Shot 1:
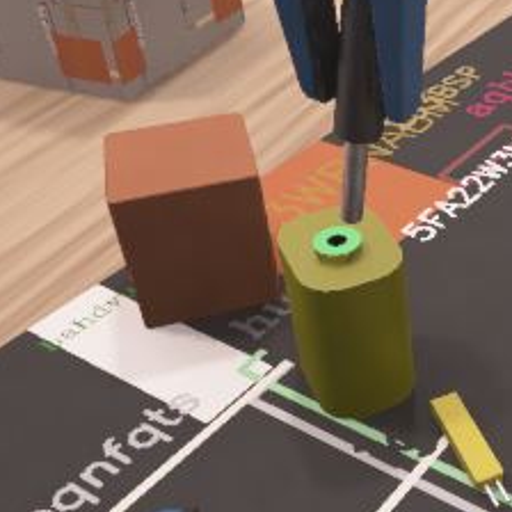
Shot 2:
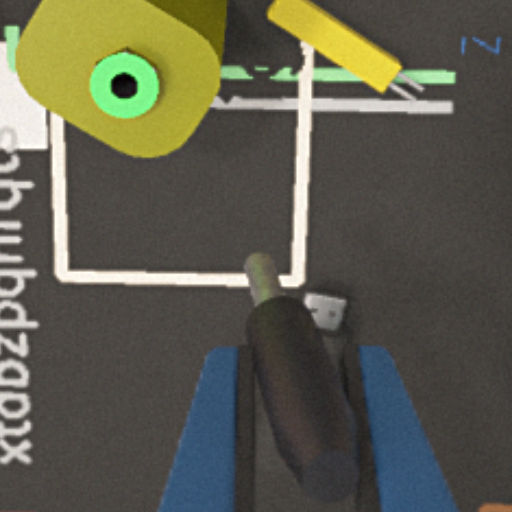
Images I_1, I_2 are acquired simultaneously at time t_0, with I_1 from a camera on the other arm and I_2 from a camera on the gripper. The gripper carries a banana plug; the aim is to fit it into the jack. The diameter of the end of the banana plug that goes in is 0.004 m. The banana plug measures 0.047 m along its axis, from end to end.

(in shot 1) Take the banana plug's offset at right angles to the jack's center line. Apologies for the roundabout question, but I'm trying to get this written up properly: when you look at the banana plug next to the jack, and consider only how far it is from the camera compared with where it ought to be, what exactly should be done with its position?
Move it farther from the camera
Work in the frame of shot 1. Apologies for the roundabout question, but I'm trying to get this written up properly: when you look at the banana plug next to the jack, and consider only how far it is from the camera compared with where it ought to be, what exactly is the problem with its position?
It's too close to the camera
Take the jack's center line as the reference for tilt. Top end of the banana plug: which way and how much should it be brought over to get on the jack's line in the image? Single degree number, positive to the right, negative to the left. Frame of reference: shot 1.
-10°
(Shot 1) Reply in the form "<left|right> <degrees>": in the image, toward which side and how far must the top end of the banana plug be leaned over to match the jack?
left 10
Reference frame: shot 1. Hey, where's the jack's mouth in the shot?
(337, 240)
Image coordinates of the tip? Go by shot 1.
(351, 219)
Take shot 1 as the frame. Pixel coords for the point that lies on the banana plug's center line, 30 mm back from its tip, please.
(363, 66)
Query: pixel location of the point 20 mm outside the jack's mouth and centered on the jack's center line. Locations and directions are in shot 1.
(325, 160)
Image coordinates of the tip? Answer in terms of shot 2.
(258, 264)
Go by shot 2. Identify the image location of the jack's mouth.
(124, 86)
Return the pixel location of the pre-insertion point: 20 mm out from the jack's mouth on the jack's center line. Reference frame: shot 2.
(106, 140)
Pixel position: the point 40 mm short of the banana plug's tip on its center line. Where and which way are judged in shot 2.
(316, 434)
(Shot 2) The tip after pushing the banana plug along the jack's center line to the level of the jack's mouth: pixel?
(258, 189)
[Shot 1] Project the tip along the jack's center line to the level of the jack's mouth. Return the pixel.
(363, 316)
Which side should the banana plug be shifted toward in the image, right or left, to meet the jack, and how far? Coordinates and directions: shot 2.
Left, 22 mm
